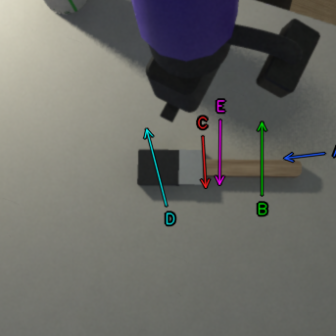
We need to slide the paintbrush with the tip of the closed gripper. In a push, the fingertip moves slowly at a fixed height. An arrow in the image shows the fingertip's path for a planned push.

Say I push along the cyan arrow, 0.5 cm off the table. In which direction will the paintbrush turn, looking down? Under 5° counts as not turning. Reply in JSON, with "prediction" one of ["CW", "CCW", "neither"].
{"prediction": "CW"}
